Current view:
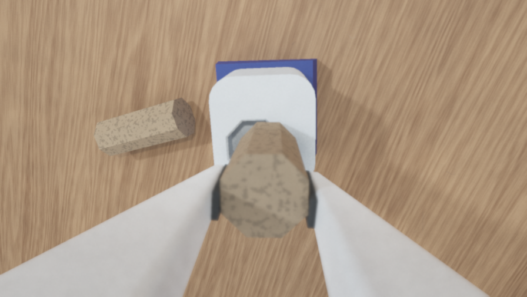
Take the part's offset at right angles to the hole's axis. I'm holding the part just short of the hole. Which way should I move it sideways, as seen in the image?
Left.
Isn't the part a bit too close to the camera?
Yes
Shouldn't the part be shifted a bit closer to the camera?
No
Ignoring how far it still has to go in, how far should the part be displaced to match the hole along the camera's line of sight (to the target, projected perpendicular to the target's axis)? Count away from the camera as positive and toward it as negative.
+1.2 mm
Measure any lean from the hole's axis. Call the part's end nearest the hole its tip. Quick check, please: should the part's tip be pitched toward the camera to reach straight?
Yes
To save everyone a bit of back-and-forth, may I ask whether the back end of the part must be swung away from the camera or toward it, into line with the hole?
Away
